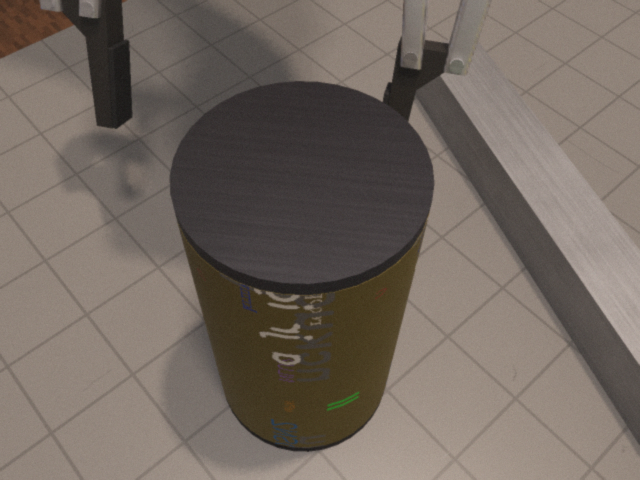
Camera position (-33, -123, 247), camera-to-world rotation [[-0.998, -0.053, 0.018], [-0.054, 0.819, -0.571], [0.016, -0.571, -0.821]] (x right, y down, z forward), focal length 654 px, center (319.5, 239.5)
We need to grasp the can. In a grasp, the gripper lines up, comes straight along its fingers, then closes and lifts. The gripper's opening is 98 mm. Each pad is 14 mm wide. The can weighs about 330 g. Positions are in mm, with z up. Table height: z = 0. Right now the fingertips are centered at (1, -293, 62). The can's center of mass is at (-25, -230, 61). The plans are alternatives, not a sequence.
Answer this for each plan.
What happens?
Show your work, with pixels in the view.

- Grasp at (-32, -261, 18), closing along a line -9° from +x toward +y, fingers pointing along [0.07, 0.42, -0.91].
Open fingertips: (210, 259) and (445, 305)
Their height above the table: 18 mm
Way in: clear.
The fingers overlap it by 17 mm from their tips.
They only catch its edge, so the first finger pushes it aside.
Answer: A finger catches its edge, and pushes it aside.

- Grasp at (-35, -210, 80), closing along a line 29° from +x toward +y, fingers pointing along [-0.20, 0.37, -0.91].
Open fingertips: (167, 393) and (476, 261)
Their height above the table: 80 mm
Way in: clear.
The fingers overlap it by 49 mm from their tips.
Width at the pads: 64 mm
Once gripped, the pads press on it about 5° from head-on.
Weight: about 330 g
Center of mass: (303, 293)
The pads can hold that.
Answer: It's held firmly, and lifts cleanly.

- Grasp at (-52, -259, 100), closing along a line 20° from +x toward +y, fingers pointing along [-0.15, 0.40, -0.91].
Open fingertips: (240, 187) and (543, 119)
Their height above the table: 100 mm
Way in: a finger hits the can at (222, 101).
Answer: A finger hits the can on the way in.

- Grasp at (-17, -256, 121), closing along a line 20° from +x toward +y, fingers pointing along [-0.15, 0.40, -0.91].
Open fingertips: (99, 136) and (445, 66)
Their height above the table: 121 mm
Way in: clear.
The fingers overlap it by 3 mm from their tips.
They meet a corner or a slope.
That's too steep for friction to hold.
Answer: It slips out as the fingers close.

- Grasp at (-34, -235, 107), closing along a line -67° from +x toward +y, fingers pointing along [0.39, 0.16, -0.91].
Open fingertips: (283, 79) and (411, 350)
Their height above the table: 107 mm
Way in: clear.
The fingers overlap it by 20 mm from their tips.
Width at the pads: 64 mm
Once gripped, the pads press on it about 10° from head-on.
Weight: about 330 g
Center of mass: (303, 293)
The pads can hold that.
Answer: It's held firmly, and lifts cleanly.
